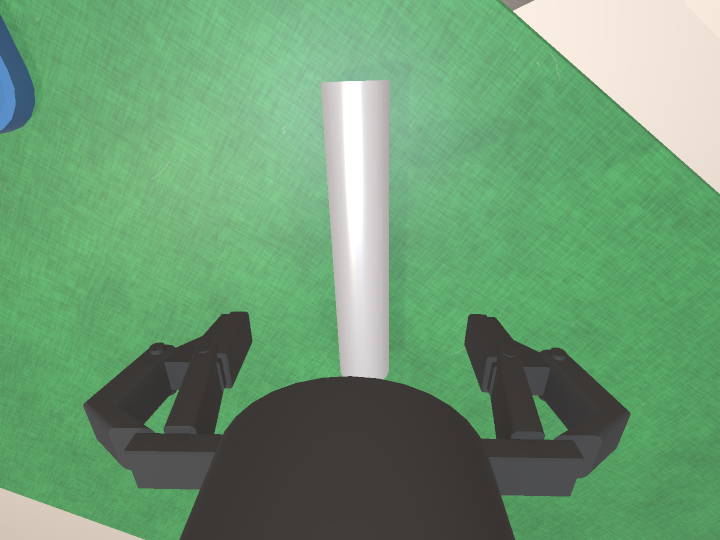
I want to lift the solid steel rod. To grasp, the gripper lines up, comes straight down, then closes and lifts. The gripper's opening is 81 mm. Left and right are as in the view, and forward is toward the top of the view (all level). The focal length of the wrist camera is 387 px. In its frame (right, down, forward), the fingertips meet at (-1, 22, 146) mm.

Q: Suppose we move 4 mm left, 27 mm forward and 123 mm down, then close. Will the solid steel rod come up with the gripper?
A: No.
